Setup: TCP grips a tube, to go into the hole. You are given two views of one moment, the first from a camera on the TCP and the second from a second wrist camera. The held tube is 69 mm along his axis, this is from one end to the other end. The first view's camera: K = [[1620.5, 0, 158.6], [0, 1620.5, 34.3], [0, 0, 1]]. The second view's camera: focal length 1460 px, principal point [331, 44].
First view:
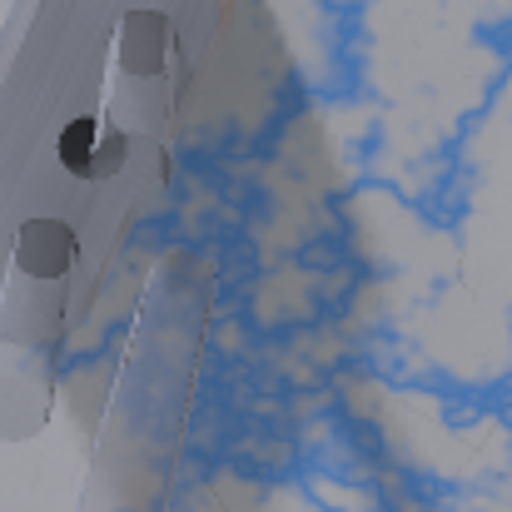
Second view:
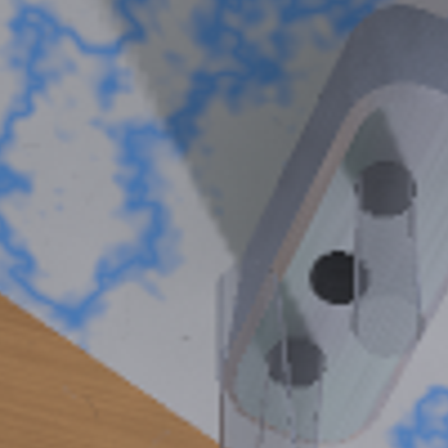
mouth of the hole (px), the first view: [93, 148]
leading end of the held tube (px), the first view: [182, 280]
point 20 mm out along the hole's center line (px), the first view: [81, 217]
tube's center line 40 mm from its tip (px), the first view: [131, 475]
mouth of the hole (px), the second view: [339, 278]
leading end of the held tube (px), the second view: [248, 285]
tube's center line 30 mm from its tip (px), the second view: [256, 416]
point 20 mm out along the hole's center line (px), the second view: [336, 351]
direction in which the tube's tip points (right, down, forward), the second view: [-0.08, -0.35, 0.93]
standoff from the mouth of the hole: 18.4 mm
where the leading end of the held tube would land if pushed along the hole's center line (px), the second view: [258, 222]
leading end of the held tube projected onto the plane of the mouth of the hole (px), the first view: [184, 212]
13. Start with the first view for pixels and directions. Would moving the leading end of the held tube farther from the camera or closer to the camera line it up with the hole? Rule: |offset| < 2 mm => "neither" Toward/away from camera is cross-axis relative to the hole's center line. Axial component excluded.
closer
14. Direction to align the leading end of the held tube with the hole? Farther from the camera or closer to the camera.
closer
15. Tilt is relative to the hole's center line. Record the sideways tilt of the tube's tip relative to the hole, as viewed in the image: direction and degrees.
Right, 6°
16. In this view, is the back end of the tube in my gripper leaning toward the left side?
Yes
